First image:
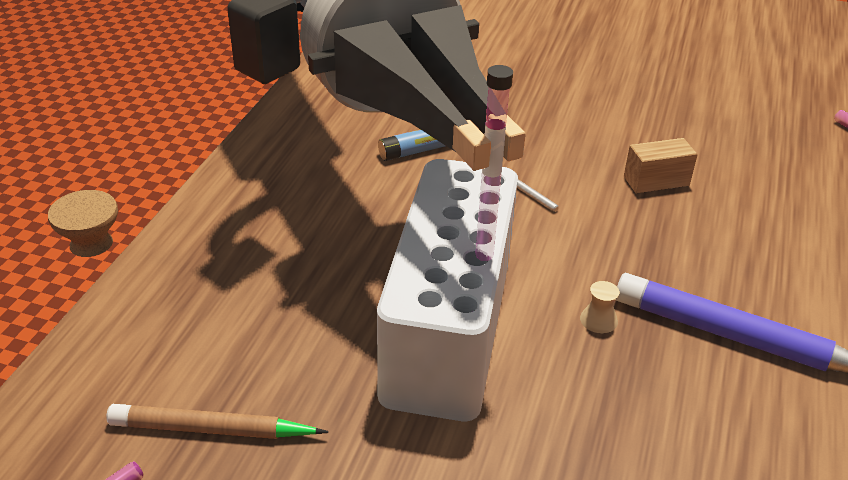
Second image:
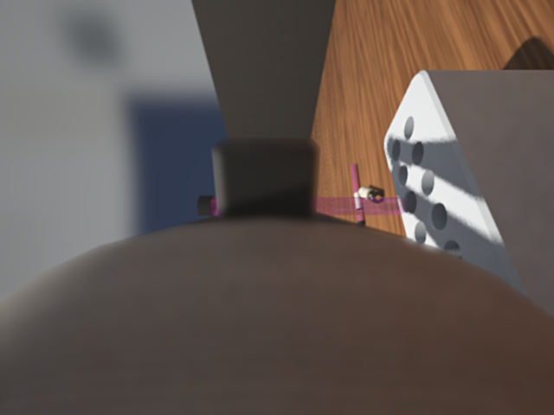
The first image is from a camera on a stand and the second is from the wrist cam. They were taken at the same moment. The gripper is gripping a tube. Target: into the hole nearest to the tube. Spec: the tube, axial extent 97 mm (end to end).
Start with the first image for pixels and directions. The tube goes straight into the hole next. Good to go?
No. Shift the tube 3.9 mm left. Then push it straight in.

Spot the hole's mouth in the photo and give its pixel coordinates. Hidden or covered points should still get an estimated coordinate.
[475, 257]

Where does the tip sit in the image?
[484, 255]

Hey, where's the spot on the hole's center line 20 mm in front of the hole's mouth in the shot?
[478, 223]

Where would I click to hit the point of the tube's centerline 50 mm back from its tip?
[492, 167]

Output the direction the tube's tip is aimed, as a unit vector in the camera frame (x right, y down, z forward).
[-0.02, 0.77, 0.64]

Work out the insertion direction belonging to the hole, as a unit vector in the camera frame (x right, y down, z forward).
[-0.02, 0.77, 0.64]

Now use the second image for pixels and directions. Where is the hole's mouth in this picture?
[409, 202]

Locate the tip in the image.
[402, 206]

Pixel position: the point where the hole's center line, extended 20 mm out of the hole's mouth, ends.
[367, 202]

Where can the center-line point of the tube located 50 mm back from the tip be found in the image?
[298, 206]

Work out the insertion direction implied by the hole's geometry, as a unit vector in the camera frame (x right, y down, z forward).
[1.00, 0.00, 0.00]

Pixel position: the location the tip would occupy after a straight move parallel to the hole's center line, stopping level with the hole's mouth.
[406, 206]

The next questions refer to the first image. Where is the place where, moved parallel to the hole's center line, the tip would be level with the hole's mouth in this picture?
[484, 259]

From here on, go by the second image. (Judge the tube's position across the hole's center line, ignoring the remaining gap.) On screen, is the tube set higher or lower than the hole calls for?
lower

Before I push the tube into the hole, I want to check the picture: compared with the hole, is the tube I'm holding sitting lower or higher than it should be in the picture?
lower
